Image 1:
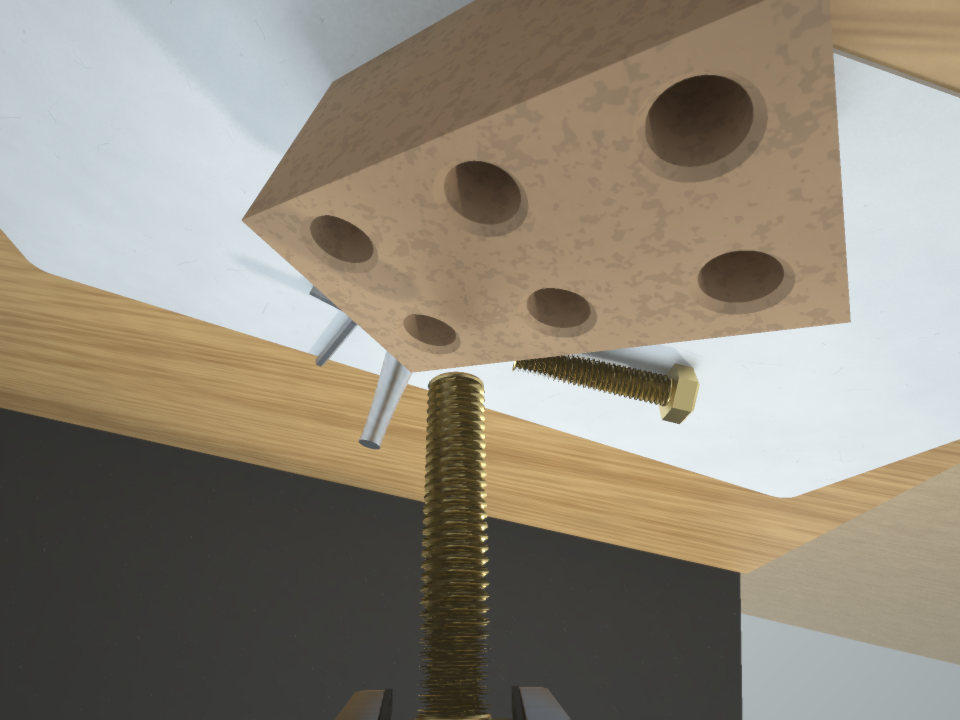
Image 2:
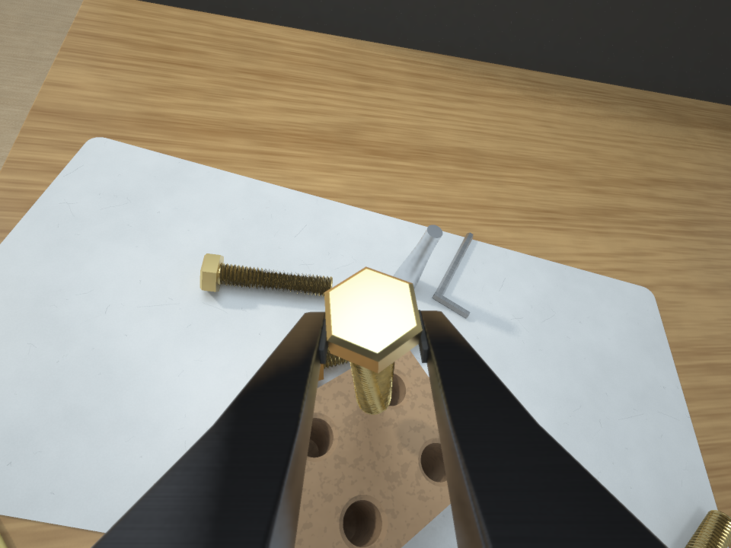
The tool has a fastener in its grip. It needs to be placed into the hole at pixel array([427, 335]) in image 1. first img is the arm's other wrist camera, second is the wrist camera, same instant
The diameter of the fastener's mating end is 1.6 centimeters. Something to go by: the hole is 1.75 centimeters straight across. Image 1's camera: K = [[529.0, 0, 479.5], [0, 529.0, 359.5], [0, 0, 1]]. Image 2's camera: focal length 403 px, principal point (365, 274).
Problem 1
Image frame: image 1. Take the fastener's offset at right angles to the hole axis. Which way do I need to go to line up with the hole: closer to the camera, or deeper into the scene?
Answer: Deeper into the scene.
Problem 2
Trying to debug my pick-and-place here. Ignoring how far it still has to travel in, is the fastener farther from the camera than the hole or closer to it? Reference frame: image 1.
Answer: Closer
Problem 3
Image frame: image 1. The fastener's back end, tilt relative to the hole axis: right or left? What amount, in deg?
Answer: Right, 14°
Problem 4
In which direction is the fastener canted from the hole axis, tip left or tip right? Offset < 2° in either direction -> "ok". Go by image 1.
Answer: Left
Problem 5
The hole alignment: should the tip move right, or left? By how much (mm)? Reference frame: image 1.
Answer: Left, 12.5 mm
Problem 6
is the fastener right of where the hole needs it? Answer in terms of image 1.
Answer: yes
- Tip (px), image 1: (456, 384)
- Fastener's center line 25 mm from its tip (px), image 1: (455, 471)
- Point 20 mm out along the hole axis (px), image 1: (408, 389)
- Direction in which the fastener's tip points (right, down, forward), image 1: [-0.02, -0.86, 0.51]
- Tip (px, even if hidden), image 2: (373, 397)
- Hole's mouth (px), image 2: (390, 387)
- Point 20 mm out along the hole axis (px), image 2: (402, 375)
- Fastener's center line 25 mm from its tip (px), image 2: (372, 380)
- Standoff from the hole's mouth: 20.6 mm
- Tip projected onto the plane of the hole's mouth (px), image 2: (363, 408)
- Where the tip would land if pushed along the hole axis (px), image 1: (474, 325)
